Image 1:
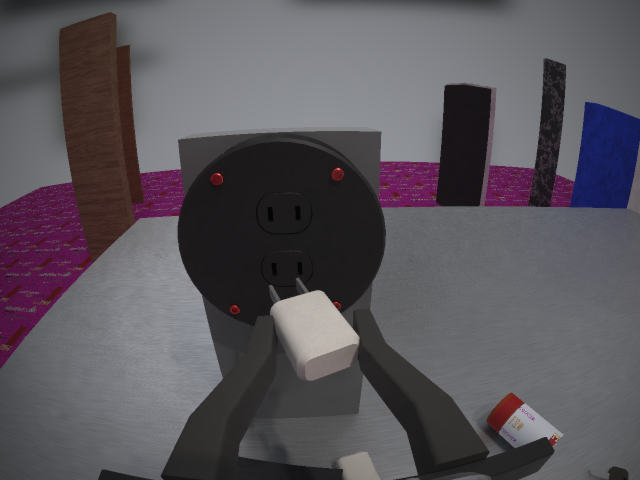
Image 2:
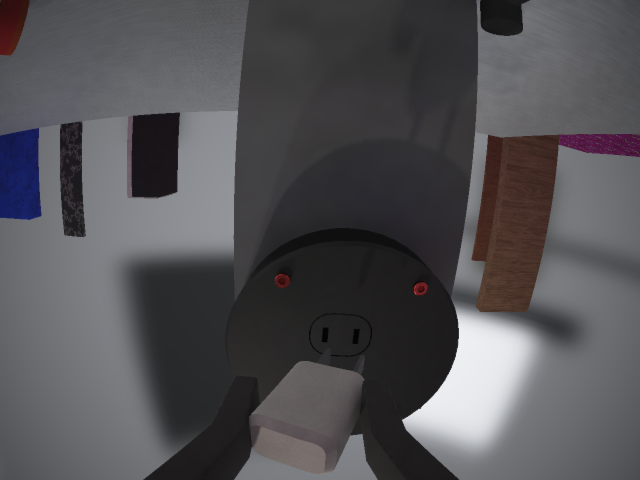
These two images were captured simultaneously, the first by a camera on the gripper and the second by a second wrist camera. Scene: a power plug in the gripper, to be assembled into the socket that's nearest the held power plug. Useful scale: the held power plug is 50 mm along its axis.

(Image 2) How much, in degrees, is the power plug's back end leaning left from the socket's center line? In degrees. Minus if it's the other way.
19

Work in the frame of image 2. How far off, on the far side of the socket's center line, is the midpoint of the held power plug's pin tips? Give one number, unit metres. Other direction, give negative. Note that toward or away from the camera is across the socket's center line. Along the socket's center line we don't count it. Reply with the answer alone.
0.0001

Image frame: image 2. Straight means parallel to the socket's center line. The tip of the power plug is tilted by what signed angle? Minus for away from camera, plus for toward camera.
-7°

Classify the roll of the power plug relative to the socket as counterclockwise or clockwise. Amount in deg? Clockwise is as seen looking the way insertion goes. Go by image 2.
Counterclockwise, 2°
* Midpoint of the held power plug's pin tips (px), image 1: (284, 286)
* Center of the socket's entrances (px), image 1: (287, 269)
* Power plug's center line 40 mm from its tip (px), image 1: (320, 344)
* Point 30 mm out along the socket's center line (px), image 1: (286, 304)
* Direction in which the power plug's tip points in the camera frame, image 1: [-0.41, -0.41, 0.81]
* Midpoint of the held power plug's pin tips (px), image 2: (345, 358)
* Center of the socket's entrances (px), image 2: (340, 335)
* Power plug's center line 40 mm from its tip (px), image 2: (301, 427)
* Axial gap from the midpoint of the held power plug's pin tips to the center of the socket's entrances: 0.0164 m
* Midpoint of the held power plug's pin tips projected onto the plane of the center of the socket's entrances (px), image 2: (343, 335)
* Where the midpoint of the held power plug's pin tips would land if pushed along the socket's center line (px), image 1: (284, 269)

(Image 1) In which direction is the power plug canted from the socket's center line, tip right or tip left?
Left

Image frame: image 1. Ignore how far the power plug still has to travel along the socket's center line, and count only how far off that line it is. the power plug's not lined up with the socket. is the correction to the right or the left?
to the right

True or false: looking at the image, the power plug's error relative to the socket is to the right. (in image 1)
False
